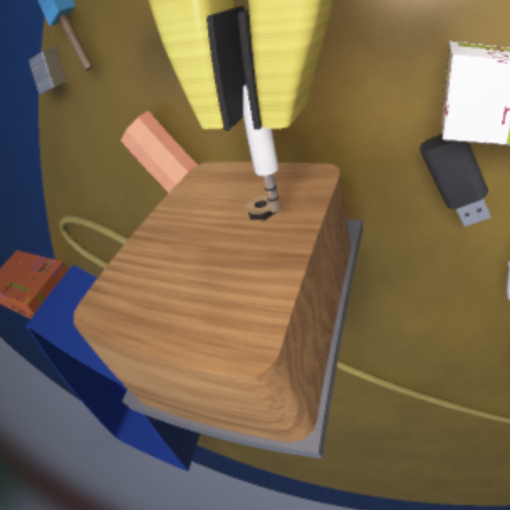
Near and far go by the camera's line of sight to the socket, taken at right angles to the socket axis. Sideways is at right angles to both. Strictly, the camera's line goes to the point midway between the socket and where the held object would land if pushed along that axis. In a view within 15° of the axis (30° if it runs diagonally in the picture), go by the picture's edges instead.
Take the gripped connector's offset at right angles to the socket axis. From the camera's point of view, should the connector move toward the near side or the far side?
Toward the far side.
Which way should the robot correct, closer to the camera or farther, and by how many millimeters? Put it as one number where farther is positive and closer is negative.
+5 mm
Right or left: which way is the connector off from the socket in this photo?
It's off to the right.
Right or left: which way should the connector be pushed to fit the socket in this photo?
It should be pushed to the left.
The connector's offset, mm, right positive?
4 mm
